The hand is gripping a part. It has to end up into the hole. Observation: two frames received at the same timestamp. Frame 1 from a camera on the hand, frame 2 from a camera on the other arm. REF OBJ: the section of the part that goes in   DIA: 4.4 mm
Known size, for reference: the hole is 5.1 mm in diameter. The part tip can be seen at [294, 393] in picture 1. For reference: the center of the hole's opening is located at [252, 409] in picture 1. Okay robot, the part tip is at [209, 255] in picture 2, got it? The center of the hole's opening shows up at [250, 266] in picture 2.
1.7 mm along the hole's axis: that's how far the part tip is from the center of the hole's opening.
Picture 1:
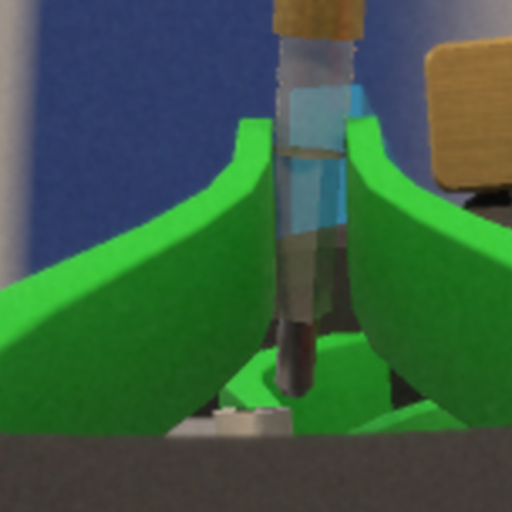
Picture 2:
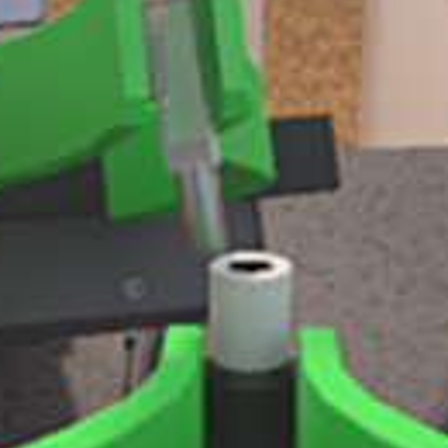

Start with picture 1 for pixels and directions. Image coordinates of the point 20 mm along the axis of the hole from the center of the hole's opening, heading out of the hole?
[246, 236]

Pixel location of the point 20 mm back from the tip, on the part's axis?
[305, 224]

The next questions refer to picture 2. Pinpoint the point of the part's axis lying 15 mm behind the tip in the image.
[185, 119]

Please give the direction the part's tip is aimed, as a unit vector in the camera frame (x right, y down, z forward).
[0.18, 0.98, -0.13]

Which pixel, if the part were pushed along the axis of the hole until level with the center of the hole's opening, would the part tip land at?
[210, 270]

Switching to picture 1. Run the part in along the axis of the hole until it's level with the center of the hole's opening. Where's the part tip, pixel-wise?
[294, 408]

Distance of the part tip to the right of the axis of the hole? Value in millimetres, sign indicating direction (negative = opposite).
+4.7

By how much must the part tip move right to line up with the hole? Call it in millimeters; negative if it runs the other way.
-4.7

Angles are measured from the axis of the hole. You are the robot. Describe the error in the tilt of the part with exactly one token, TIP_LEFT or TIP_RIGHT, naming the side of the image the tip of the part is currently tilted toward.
TIP_LEFT

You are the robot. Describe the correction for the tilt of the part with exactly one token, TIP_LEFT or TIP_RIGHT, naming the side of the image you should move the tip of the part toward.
TIP_RIGHT

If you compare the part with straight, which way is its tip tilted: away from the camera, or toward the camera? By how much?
Away from the camera, 16 degrees

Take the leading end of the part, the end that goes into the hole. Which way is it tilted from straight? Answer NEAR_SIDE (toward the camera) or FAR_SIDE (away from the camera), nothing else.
FAR_SIDE
